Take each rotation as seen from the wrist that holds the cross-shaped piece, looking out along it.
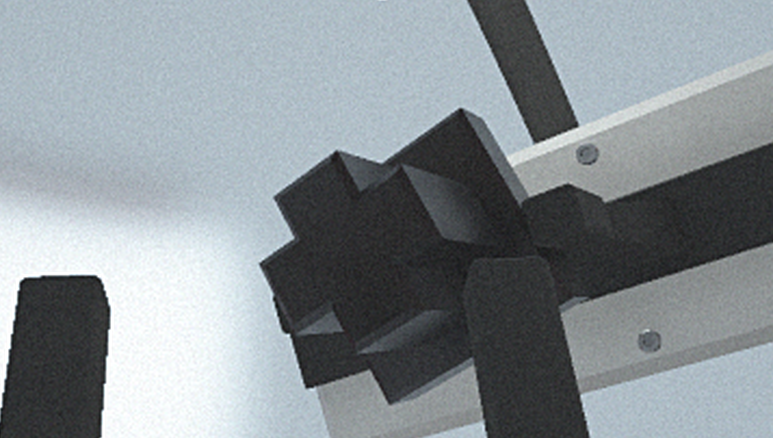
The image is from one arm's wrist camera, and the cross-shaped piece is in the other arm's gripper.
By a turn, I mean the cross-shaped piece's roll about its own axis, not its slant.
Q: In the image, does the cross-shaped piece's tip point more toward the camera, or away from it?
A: Toward
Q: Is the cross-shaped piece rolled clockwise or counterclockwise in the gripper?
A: Clockwise
